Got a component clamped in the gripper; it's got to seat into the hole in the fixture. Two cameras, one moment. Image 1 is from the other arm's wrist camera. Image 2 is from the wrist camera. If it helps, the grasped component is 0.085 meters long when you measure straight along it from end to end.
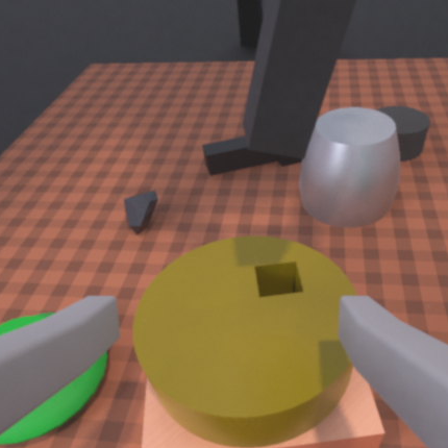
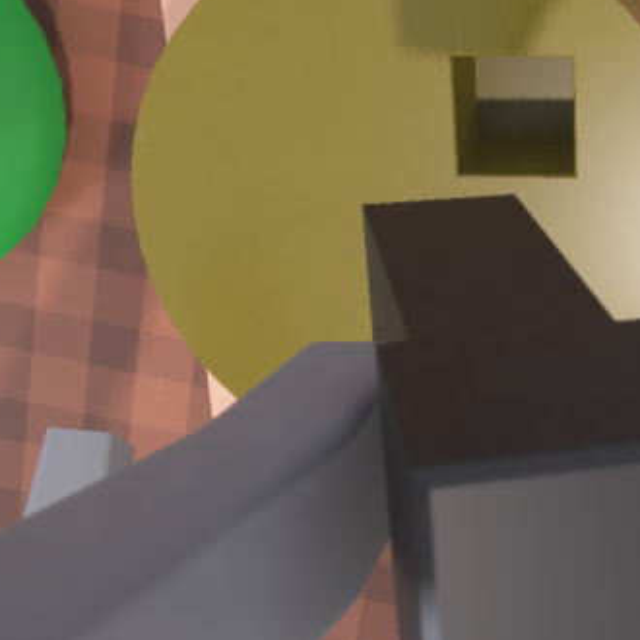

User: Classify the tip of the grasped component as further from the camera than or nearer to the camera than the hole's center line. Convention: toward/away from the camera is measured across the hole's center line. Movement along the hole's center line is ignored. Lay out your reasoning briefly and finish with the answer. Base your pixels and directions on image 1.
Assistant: Image 1: tip at [272, 140], hole at [278, 278]
Image 2: tip at [443, 272], hole at [514, 117]
Let g be the gap along the axis, d the offset away from image 1's camera, and s the offset to the right in image 1
s ≈ -0.5 mm
In image 1 it looks 43.3 mm out along the axis: 0.69 g + 0.72 d = 43.3
In image 2 it looks 20.0 mm out along the axis: 0.23 g - 0.89 d - 0.38 s = 20.0
Solving: g = 67.7 mm, d = -4.8 mm
Answer: nearer
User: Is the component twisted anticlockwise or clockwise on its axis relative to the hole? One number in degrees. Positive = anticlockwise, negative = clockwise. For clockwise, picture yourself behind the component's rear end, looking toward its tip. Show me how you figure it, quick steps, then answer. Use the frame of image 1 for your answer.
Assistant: Across its tip, its midline runs from [245, 135] to [299, 144]
Matched to the hole, that would run from [245, 135] to [299, 144]
So it's rolled about 0°
Answer: 0
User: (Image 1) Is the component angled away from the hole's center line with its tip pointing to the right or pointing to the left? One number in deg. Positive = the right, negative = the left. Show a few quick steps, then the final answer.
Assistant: Tip at [272, 140]
30 mm back along its center line: [300, 31]
If it were straight, that would be at [268, 30]
The difference has a component of 32.2 px to the right
At about 3.86 px/mm, that's 32.2 / 3.86 = 8.3 mm
Its rear end leans asin(8.3 / 30) = 16° that way, so its tip points to the left
Answer: -16
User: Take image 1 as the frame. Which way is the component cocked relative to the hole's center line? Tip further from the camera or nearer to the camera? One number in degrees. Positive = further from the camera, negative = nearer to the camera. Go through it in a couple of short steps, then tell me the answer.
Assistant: If it were straight, the component would be seen about 62° from end-on
It's seen about 66° from end-on
Its rear end leans 66 - 62 = 4° further from the camera, so its tip points nearer to the camera
Answer: -4
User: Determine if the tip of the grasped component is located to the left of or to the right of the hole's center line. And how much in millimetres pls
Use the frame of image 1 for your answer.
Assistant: 0.5 mm left
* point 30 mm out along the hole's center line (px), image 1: [276, 225]
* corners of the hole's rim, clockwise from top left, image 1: [254, 265], [295, 260], [303, 291], [259, 296]
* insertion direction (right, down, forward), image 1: [0.05, 0.65, 0.76]
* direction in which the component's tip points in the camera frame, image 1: [-0.23, 0.67, 0.70]
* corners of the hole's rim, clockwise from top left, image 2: [451, 56], [572, 57], [575, 175], [457, 175]
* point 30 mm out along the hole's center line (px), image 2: [491, 159]
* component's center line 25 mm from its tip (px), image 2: [476, 338]
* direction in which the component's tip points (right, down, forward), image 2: [-0.28, -0.33, 0.90]
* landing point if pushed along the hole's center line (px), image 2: [508, 146]
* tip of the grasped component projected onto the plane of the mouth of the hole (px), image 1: [277, 286]
